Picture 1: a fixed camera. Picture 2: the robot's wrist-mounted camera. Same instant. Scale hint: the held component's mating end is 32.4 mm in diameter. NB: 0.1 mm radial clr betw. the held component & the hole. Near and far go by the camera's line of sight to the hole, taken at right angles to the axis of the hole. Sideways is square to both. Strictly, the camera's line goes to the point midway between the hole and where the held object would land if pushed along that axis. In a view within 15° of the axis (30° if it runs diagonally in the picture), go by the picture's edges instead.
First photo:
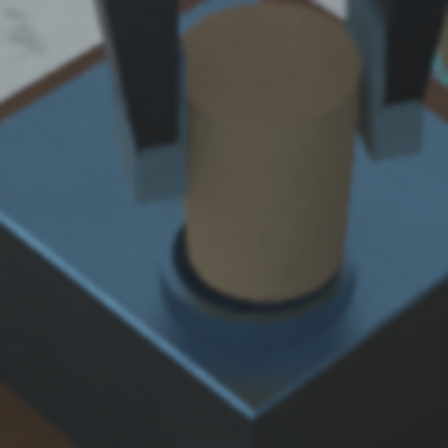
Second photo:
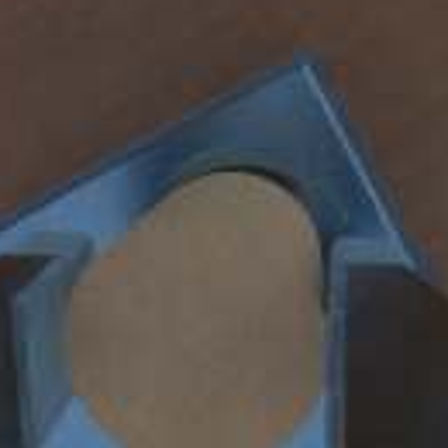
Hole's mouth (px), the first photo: [257, 252]
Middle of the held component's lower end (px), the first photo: [266, 244]
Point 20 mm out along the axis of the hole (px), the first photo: [257, 172]
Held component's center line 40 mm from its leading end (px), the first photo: [266, 81]
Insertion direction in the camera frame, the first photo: [0.00, 0.85, 0.53]
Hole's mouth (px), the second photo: [243, 260]
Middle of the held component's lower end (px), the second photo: [231, 260]
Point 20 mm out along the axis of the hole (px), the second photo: [230, 295]
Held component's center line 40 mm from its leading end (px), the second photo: [198, 340]
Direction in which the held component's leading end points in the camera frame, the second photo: [0.00, -0.27, 0.96]
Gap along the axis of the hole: 2.1 mm
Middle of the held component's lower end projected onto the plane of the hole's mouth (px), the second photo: [233, 256]
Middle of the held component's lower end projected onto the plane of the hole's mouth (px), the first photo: [266, 252]
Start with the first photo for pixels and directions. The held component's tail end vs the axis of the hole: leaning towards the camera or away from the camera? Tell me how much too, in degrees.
0°
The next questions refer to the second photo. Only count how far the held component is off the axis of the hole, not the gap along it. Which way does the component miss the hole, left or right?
left
